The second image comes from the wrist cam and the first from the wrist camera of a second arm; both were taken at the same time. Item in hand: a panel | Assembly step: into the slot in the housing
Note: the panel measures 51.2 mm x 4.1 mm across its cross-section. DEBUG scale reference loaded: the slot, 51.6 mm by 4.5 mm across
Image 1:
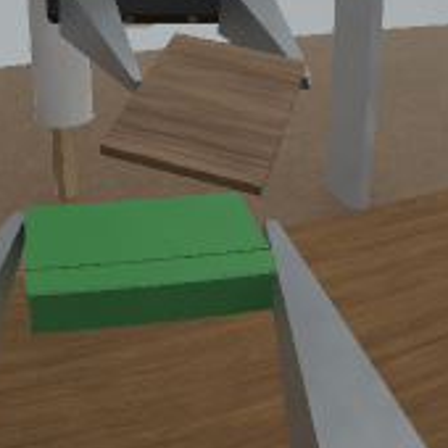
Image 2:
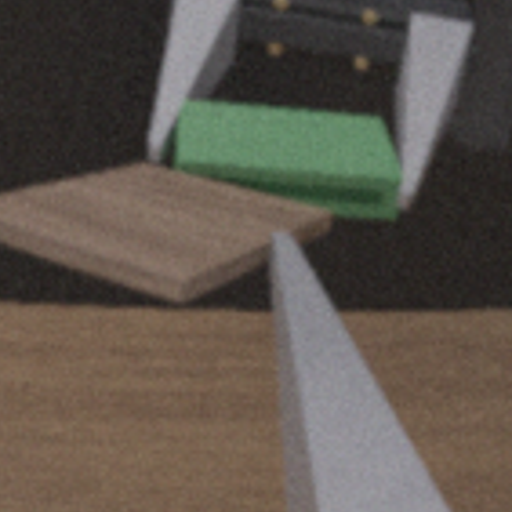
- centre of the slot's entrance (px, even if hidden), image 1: [132, 218]
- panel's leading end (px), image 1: [178, 170]
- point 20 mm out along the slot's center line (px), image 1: [123, 184]
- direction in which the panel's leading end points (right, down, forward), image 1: [-0.32, 0.59, -0.74]
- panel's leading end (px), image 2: [232, 194]
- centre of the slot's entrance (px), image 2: [289, 190]
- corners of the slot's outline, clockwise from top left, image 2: [191, 174], [387, 191], [383, 206], [189, 189]
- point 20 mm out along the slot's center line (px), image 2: [296, 230]
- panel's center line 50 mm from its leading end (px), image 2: [121, 231]
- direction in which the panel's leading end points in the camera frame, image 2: [0.52, -0.06, 0.85]
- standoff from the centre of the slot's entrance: 15.6 mm
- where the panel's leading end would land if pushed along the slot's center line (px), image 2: [231, 165]
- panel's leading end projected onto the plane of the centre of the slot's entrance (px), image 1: [189, 195]
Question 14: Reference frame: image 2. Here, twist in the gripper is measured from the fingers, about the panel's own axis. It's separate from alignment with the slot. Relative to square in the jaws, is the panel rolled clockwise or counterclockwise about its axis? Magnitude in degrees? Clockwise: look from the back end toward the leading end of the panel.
clockwise, 4.6 degrees
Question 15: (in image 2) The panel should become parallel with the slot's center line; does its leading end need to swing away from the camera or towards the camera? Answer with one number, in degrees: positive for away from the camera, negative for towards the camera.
-23.3
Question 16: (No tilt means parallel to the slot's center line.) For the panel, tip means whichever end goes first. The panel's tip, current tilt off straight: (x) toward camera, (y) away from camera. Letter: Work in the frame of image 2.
y
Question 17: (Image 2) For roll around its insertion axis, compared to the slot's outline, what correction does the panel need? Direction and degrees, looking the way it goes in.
Clockwise 1.6°
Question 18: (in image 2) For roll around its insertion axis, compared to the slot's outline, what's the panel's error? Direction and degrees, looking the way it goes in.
Counterclockwise 1.6°
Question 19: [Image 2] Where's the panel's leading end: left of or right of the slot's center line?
left
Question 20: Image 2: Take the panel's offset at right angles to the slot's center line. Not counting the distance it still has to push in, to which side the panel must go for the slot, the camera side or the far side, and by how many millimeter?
To the far side, 9.6 mm.
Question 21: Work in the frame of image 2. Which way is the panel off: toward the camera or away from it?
Toward the camera, 9.6 mm.
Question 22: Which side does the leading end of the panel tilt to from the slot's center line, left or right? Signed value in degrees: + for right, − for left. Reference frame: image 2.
+25.1
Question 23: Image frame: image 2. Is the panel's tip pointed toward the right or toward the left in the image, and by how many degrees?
Toward the right, 25.1°
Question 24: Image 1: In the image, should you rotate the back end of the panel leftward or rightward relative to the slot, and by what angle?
Leftward, 33.3°
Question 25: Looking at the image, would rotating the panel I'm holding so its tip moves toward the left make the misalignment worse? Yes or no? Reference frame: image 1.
Yes
